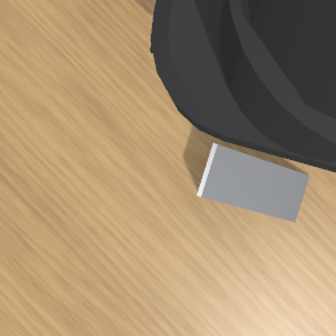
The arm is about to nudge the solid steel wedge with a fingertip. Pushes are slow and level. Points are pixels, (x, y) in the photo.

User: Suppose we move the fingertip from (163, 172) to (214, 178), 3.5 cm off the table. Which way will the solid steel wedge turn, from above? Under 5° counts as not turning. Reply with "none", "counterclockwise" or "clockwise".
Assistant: none
